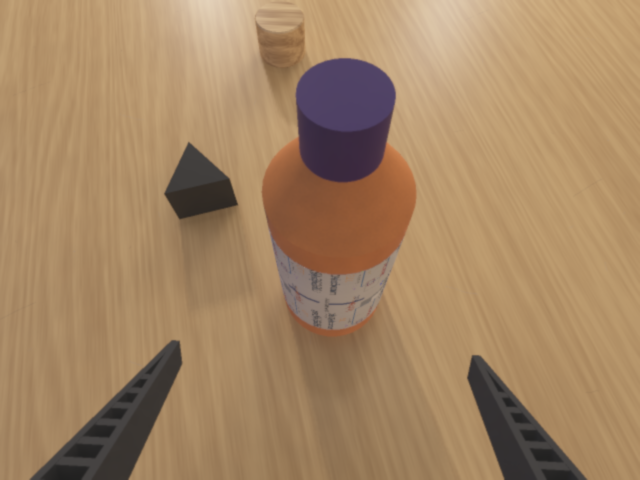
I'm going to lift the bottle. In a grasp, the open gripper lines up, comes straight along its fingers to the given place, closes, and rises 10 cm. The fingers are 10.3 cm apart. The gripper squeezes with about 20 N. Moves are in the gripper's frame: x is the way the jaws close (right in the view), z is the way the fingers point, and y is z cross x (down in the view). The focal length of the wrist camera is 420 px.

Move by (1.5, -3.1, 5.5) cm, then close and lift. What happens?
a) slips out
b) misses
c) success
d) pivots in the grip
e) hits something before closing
c

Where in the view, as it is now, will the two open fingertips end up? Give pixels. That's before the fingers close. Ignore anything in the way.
(250, 219) and (480, 228)

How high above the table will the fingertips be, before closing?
7.7 cm

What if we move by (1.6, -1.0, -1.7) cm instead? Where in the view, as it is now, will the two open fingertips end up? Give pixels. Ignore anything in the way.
(209, 364) and (542, 381)

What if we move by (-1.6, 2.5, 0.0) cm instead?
(145, 402) and (414, 416)
